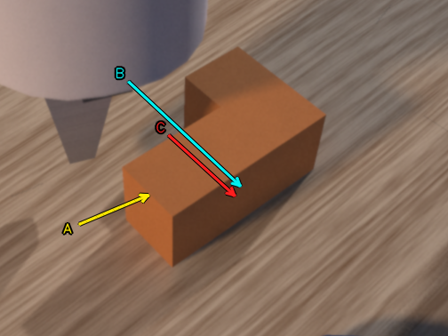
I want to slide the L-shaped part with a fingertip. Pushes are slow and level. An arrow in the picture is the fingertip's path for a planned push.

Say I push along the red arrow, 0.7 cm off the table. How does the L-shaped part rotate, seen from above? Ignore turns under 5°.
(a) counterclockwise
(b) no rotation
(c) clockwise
a
